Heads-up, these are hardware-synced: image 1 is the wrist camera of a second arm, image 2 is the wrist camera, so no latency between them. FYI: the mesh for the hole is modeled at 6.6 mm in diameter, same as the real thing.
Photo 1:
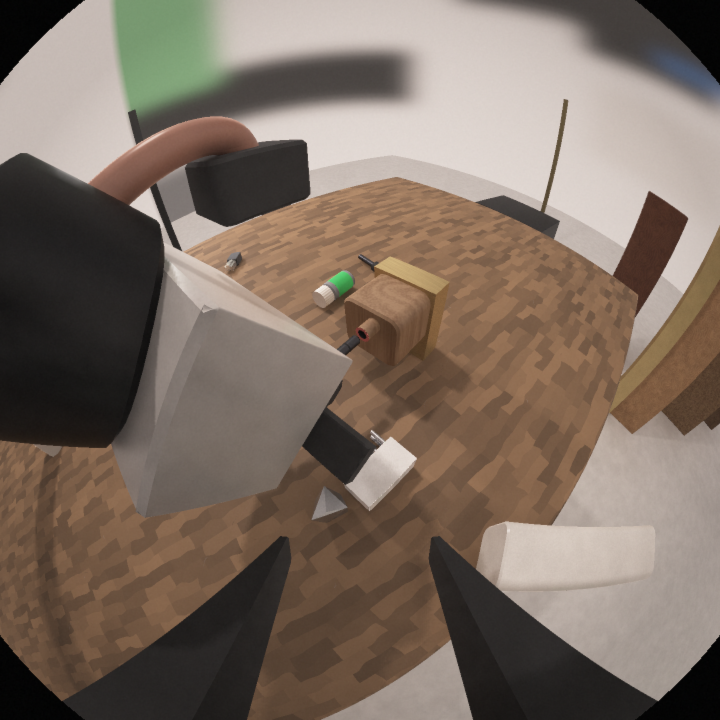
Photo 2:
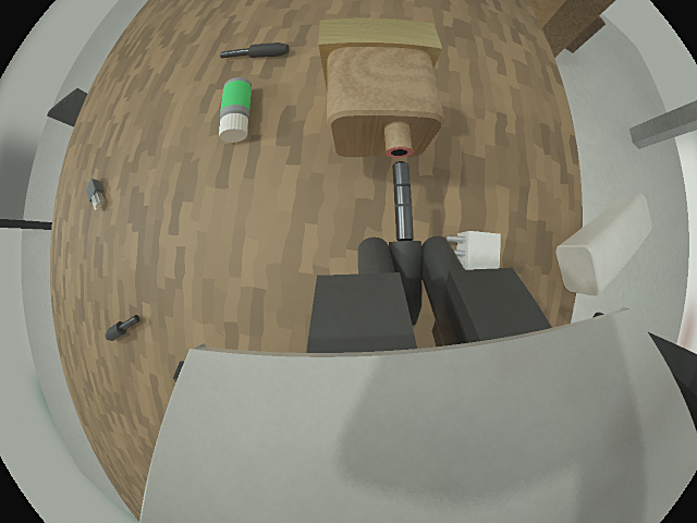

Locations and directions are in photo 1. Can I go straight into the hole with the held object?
Yes. It's lined up and straight, so slide it straight in.
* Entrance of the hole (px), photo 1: (362, 334)
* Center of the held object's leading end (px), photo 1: (357, 338)
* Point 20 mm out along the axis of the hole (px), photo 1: (339, 353)
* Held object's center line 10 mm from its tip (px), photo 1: (345, 348)
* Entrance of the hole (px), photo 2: (399, 152)
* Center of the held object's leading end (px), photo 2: (400, 163)
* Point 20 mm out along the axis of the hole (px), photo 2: (403, 202)
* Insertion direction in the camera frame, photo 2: [-0.04, -1.00, -0.05]
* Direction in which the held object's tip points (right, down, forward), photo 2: [-0.03, -1.00, -0.05]
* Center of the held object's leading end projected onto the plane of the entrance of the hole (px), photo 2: (399, 152)
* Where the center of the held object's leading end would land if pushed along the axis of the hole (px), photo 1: (362, 334)

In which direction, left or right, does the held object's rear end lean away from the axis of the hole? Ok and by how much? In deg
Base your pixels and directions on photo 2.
0°
